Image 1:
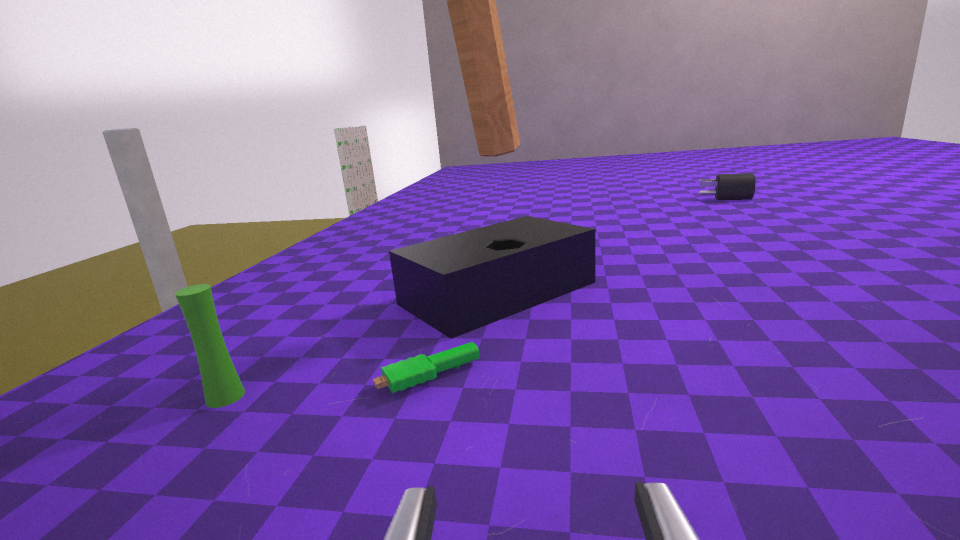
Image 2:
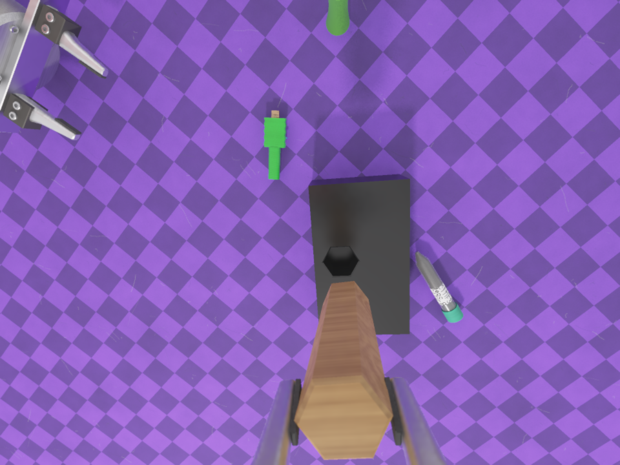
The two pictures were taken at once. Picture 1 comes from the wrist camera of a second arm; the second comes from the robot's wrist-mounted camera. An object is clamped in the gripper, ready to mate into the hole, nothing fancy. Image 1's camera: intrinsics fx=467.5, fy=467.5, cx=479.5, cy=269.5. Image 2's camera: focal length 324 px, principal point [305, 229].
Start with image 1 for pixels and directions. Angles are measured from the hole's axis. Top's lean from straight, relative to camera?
7° toward the camera.
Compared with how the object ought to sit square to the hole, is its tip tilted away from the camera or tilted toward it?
Away from the camera
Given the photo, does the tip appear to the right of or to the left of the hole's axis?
Right
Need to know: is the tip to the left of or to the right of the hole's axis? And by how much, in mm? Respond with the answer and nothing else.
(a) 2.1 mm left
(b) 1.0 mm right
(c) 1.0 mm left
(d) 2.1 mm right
b
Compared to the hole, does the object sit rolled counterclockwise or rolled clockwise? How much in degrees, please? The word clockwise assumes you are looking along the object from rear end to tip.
5° counterclockwise
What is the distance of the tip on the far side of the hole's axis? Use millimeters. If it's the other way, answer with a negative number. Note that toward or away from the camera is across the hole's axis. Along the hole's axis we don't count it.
+2.8
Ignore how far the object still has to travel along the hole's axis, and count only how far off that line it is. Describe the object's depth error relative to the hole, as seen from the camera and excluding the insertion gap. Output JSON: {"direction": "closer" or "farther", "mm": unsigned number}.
{"direction": "farther", "mm": 2.8}
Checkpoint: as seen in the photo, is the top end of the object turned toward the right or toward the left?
left
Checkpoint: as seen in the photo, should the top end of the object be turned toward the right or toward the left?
right
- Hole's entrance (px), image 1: [505, 244]
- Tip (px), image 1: [500, 151]
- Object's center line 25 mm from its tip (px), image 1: [492, 108]
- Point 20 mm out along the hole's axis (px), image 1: [503, 213]
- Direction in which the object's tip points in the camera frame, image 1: [0.21, 0.88, 0.43]
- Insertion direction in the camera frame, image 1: [0.09, 0.94, 0.32]
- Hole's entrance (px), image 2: [340, 262]
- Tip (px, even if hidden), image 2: [345, 300]
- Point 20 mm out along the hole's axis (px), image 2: [341, 272]
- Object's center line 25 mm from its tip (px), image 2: [345, 315]
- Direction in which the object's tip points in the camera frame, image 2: [0.13, -0.08, 0.99]
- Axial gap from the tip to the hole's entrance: 57.3 mm
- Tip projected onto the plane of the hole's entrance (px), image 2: [343, 265]
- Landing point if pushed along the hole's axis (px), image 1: [506, 242]
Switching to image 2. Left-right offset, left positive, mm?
-1.7 mm
